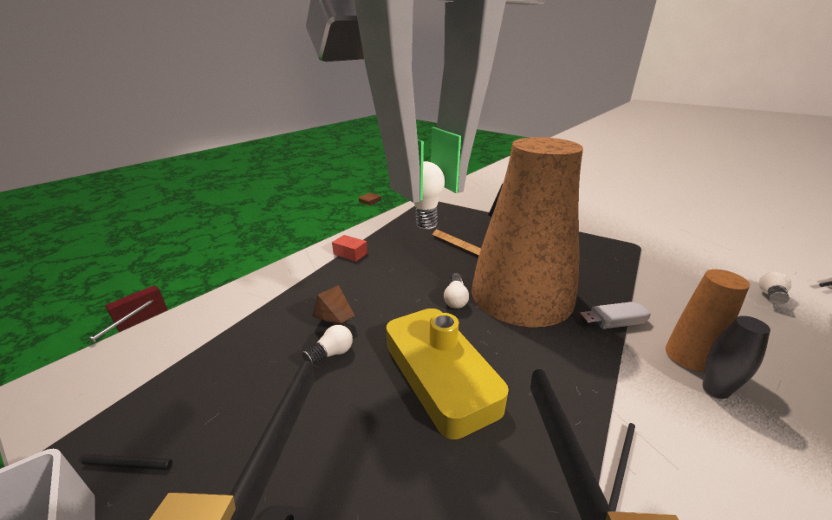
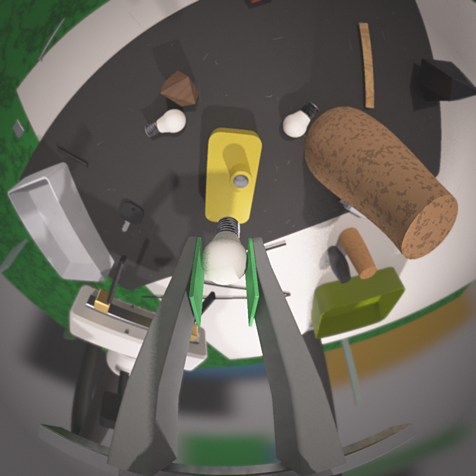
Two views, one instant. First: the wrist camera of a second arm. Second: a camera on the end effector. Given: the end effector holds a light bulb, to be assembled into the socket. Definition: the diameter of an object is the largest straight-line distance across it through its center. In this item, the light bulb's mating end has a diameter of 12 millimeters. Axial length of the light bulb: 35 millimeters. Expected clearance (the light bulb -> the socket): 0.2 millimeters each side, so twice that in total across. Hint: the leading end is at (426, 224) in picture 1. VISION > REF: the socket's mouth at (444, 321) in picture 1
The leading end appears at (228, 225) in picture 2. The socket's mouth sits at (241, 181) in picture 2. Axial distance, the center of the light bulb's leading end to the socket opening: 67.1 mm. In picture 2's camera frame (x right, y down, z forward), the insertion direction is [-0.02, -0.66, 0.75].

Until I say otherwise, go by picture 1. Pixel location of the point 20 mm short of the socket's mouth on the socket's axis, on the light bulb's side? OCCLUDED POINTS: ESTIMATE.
(445, 296)
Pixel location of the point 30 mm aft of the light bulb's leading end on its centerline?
(424, 172)
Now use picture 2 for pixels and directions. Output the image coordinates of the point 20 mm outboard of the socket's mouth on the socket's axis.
(241, 193)
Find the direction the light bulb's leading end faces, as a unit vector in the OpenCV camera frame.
[0.03, -0.66, 0.75]
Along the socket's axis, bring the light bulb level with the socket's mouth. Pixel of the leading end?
(229, 172)
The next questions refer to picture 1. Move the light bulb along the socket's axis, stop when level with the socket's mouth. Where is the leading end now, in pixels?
(425, 319)
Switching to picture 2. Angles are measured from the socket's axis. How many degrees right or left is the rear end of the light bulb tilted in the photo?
3° left.
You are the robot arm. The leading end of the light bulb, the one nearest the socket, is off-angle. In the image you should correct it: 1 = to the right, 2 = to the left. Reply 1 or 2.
2
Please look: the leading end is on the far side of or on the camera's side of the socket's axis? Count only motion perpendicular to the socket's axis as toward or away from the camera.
Camera's side
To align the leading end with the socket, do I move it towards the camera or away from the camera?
Away
